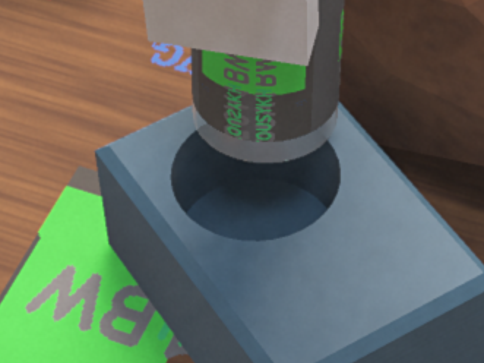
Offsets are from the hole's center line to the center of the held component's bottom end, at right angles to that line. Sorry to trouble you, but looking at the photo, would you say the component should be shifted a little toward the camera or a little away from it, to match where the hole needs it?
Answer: toward
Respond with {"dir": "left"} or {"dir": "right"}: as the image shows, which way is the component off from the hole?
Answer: {"dir": "right"}
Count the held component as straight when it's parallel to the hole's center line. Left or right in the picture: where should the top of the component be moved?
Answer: Left
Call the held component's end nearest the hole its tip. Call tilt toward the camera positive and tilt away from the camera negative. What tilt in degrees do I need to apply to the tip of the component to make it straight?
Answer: -7.4°
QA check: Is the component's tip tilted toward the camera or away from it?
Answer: The tip is tilted 7.4° toward the camera.
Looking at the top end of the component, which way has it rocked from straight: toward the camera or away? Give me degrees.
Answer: Away from the camera, 7.4°
